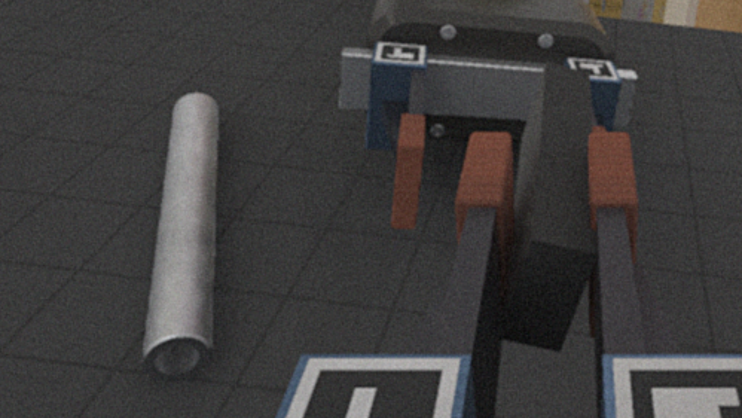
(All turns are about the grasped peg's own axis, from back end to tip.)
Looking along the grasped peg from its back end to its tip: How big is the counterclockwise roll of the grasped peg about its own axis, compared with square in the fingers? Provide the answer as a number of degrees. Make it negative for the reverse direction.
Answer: -16

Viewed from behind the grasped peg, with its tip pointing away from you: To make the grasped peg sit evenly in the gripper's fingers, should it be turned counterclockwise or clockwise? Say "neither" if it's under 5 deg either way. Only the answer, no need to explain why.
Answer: counterclockwise

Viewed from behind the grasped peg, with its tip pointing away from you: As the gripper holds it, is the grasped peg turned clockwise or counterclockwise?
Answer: clockwise
